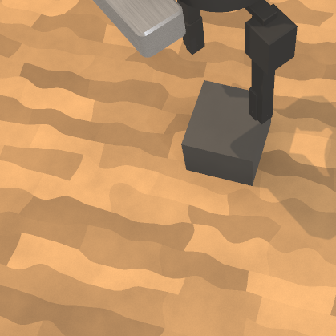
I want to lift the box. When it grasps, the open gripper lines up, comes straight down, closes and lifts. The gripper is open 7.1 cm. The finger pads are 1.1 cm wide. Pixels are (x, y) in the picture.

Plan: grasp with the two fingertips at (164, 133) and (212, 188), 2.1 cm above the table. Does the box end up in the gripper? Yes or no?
No
